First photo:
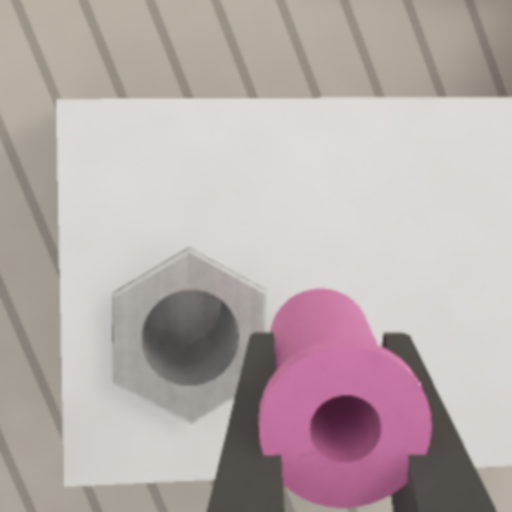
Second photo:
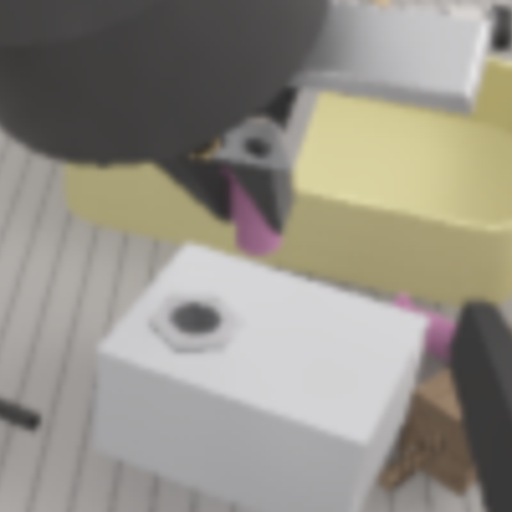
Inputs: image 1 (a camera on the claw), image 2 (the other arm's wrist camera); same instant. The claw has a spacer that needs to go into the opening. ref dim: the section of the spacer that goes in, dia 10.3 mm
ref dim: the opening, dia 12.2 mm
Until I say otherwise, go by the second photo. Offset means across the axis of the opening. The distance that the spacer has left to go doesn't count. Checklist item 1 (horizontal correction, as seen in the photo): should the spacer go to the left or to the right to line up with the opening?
Left

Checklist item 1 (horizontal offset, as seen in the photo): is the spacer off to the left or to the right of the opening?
Right

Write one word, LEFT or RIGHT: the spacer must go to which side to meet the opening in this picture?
LEFT

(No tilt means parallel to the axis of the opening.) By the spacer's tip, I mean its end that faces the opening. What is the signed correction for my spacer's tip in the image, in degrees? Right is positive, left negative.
-8°

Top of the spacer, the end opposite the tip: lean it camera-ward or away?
Away
